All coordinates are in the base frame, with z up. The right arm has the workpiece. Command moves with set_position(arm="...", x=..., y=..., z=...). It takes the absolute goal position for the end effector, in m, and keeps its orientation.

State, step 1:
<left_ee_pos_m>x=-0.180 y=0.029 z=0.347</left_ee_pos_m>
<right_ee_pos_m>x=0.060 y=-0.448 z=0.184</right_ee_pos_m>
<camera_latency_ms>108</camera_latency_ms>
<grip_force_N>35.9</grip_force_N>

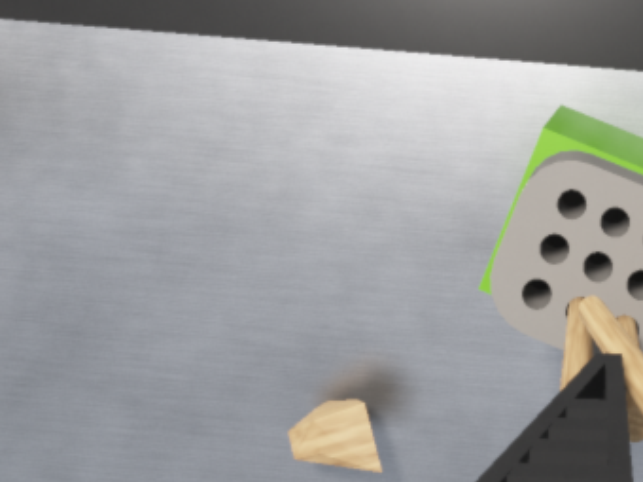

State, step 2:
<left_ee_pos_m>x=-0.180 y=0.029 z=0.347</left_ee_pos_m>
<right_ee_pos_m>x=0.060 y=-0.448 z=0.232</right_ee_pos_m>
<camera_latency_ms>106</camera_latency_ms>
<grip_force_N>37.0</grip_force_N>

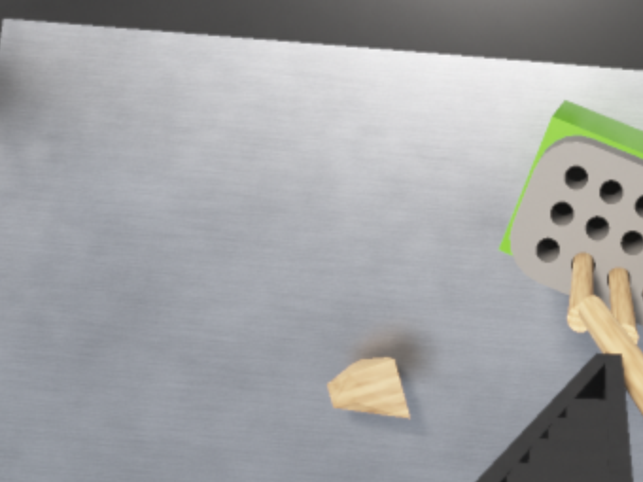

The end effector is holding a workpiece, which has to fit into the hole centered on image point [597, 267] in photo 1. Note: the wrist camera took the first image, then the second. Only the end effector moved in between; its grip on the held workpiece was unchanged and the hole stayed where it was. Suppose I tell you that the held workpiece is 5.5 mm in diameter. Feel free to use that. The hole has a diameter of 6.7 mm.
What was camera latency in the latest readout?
106 ms
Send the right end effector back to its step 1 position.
set_position(arm="right", x=0.060, y=-0.448, z=0.184)
